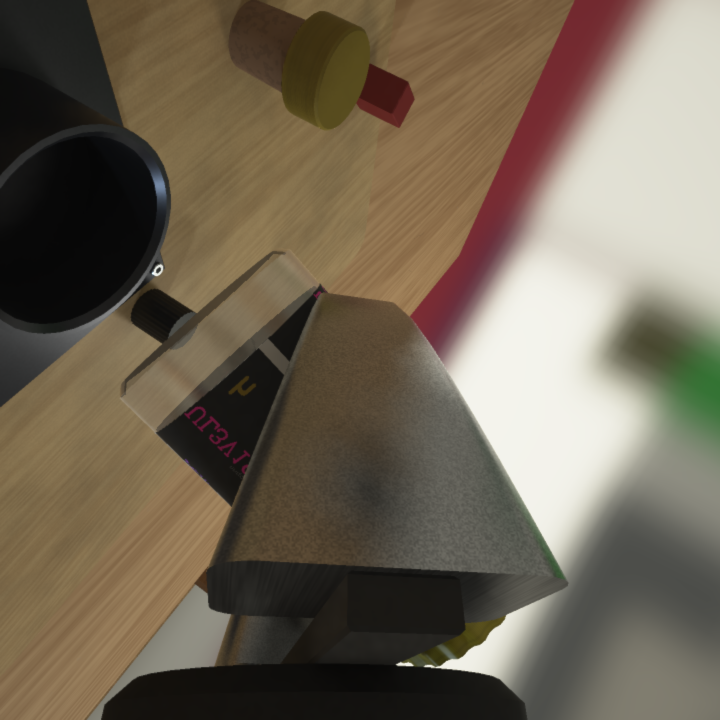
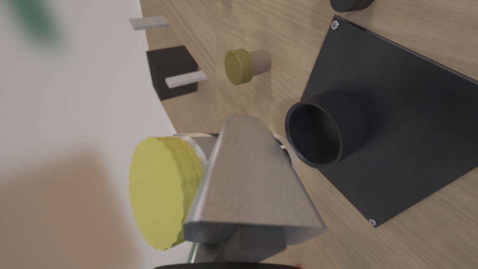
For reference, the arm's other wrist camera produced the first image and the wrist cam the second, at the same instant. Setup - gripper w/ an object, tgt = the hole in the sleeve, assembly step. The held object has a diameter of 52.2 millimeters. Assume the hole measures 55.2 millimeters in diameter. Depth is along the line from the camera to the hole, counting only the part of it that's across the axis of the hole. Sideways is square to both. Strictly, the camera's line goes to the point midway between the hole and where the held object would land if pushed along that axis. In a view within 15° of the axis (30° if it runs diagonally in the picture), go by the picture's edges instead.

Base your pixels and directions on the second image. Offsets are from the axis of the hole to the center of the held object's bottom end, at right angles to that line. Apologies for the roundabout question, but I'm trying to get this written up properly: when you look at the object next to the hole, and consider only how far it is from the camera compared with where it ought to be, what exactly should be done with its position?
Move it closer to the camera
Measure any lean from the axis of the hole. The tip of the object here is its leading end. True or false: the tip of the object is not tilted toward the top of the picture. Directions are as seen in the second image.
True
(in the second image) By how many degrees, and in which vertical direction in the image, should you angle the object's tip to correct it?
9° up
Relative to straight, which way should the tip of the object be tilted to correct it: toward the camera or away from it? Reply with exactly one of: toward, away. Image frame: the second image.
toward
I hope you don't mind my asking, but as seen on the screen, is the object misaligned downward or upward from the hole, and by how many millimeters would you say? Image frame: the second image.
Downward, 7.0 mm
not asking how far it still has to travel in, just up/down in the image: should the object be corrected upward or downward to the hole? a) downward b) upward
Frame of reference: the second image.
b
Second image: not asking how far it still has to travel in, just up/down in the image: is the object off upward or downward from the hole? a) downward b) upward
a
